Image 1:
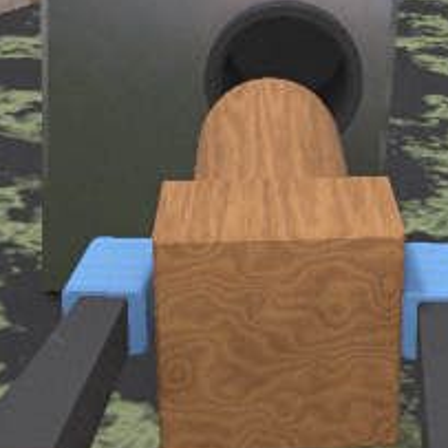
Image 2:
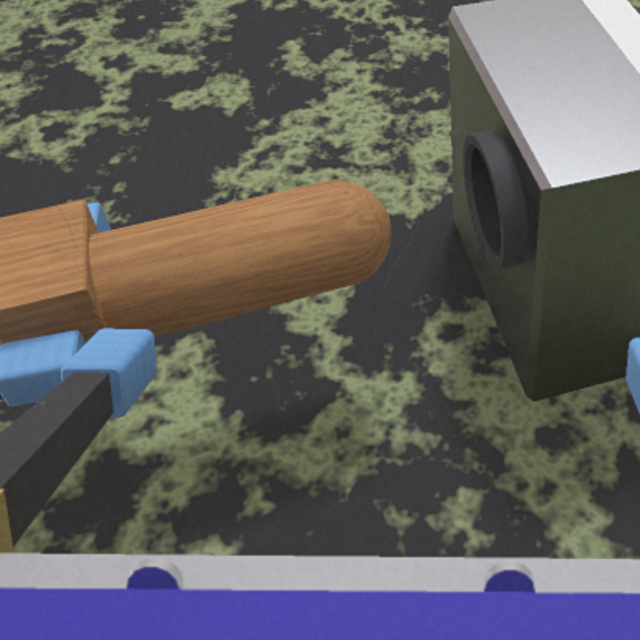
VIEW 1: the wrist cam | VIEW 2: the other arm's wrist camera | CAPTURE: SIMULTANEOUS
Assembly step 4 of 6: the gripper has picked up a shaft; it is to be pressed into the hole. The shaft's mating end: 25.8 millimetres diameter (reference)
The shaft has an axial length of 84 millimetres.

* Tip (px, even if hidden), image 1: (268, 126)
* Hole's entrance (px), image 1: (284, 83)
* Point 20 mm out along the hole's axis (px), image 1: (282, 112)
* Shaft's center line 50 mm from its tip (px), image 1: (274, 232)
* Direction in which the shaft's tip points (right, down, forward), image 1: [-0.13, -0.29, 0.95]
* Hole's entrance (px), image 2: (482, 202)
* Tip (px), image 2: (388, 221)
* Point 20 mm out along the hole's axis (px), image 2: (403, 219)
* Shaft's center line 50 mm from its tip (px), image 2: (177, 273)
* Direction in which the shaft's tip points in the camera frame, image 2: [0.94, -0.24, 0.25]
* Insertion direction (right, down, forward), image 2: [0.95, -0.20, 0.22]
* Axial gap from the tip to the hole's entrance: 23.1 mm
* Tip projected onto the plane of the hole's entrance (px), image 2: (479, 202)
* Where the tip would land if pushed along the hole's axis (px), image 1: (272, 91)

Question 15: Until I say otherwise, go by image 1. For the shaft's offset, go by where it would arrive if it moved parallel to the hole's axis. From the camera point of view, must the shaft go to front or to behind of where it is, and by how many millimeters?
To front, 2.1 mm

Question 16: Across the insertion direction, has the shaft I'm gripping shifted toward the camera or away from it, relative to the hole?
It has shifted away from the camera.

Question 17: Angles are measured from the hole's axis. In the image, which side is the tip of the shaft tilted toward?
Left

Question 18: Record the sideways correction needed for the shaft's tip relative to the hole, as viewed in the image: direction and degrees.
Right, 3°
